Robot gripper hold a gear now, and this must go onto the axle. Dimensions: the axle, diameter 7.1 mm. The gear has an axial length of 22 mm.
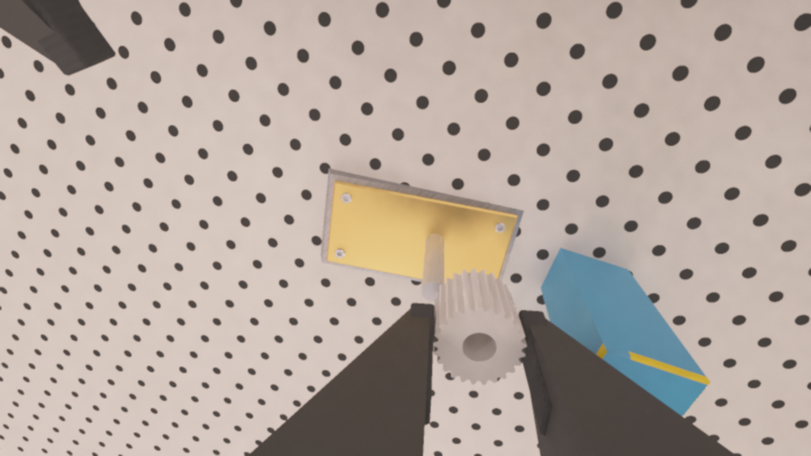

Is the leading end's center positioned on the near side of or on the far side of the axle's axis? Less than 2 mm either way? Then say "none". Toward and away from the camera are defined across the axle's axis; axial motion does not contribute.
far side

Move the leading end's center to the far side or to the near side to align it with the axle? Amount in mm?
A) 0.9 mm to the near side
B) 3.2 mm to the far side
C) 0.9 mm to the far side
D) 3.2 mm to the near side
D

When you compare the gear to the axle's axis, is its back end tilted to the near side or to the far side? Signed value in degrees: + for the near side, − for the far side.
4

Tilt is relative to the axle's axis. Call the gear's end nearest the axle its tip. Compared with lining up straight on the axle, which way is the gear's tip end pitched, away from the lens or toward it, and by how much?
Away from the lens, 4°

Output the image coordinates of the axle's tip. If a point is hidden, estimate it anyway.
(432, 291)

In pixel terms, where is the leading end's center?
(473, 303)

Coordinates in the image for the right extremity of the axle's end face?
(444, 291)

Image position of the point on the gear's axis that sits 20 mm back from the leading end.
(478, 343)

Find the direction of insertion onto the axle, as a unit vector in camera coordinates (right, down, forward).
[0.09, -0.39, 0.92]

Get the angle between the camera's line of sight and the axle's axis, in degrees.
32°

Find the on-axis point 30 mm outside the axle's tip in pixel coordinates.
(429, 360)

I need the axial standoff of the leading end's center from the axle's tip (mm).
2.0 mm

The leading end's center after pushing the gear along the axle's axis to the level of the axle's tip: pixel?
(472, 299)

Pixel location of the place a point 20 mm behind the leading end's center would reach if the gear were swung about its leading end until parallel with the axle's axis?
(478, 347)

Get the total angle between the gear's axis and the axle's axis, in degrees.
4°
